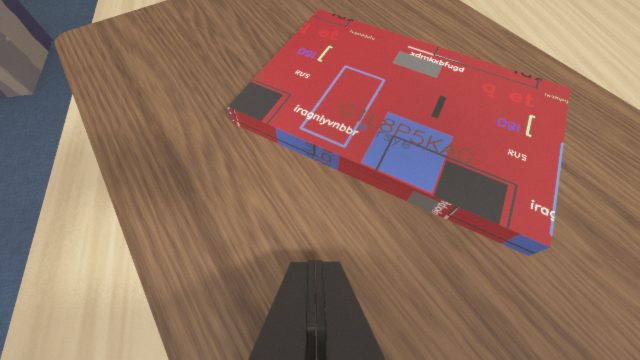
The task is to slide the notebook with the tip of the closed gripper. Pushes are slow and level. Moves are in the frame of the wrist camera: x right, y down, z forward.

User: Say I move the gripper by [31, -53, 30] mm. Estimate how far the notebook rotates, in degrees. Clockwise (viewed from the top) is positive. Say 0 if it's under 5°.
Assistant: 0

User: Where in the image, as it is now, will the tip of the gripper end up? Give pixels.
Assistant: [383, 140]

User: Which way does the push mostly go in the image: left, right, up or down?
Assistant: up

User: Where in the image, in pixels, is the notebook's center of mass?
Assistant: [401, 106]

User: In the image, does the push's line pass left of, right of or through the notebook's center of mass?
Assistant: Through it

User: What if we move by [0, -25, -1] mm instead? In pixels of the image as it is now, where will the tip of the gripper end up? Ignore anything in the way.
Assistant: [315, 205]

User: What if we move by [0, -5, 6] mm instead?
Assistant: [315, 258]

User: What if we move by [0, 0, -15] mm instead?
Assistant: [314, 291]
